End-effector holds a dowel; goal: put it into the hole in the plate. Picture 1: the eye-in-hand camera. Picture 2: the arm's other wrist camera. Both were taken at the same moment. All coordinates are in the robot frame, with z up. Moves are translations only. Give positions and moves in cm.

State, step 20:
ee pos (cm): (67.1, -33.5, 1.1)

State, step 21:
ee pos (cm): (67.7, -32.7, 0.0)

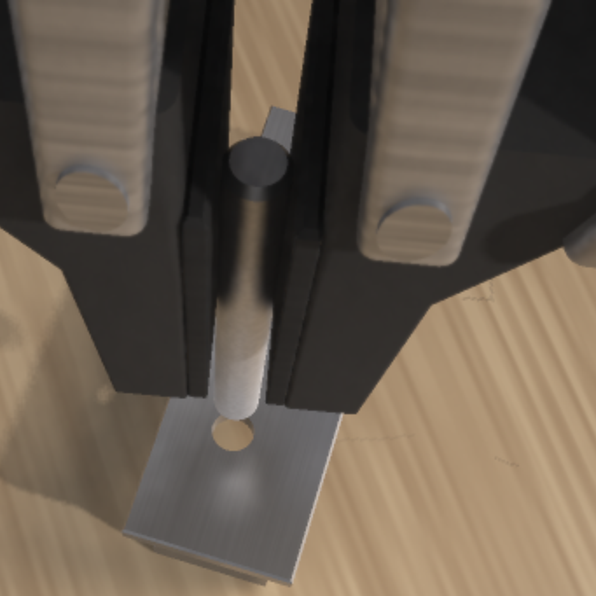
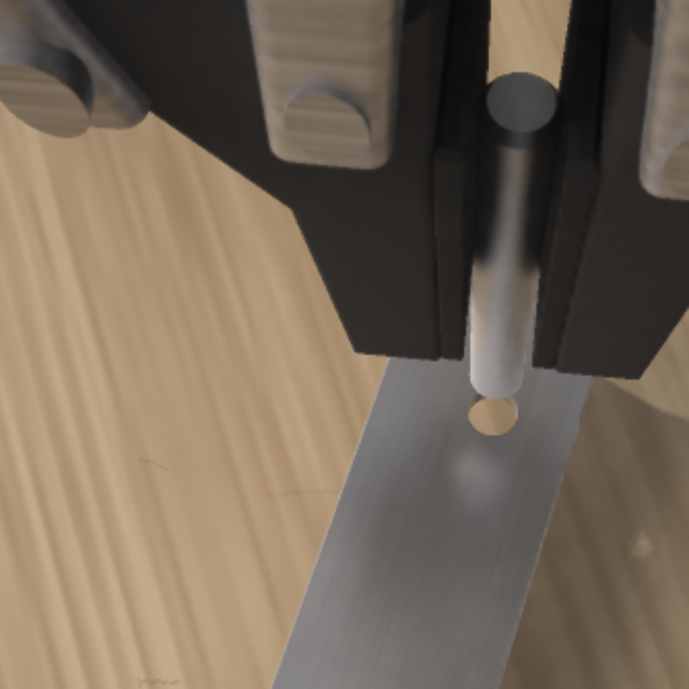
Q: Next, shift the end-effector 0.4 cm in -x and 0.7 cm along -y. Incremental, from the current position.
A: (-0.4, -0.7, 0.0)
